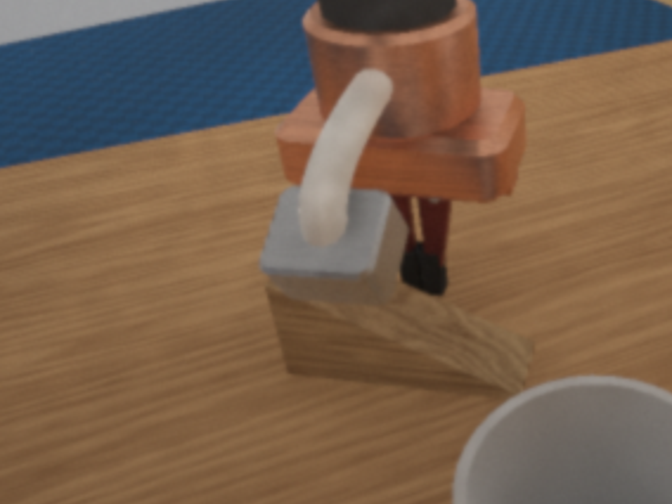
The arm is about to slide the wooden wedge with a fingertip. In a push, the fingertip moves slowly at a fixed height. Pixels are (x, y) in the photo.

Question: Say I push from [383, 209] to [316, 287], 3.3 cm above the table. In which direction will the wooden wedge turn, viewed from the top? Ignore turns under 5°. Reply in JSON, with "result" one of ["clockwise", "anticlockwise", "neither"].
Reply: {"result": "anticlockwise"}
